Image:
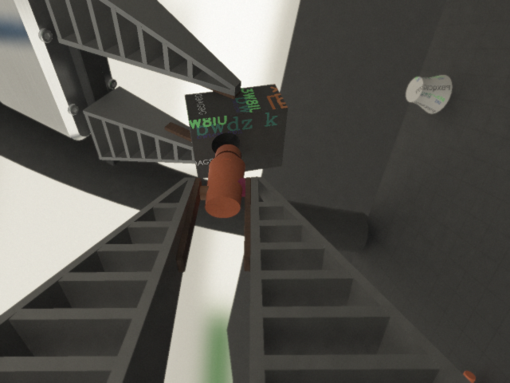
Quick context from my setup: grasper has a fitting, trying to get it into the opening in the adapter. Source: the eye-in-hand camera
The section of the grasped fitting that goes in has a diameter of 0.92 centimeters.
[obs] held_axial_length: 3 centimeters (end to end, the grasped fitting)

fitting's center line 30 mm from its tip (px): (222, 206)

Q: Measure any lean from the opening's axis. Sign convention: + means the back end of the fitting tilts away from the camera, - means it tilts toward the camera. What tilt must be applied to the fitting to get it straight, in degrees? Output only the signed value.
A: +15
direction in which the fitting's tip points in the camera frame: [0.00, -0.57, 0.82]
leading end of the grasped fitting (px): (228, 155)
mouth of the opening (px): (225, 144)

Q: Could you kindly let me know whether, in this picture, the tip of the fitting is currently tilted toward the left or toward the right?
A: The tip is tilted toward the right.

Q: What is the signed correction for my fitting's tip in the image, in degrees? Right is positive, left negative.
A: -11°
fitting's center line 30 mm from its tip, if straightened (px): (247, 221)

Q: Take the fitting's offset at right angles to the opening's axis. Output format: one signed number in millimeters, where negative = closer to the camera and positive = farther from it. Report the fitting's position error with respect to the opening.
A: 1.4
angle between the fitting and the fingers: 0°
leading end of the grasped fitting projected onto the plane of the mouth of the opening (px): (226, 147)
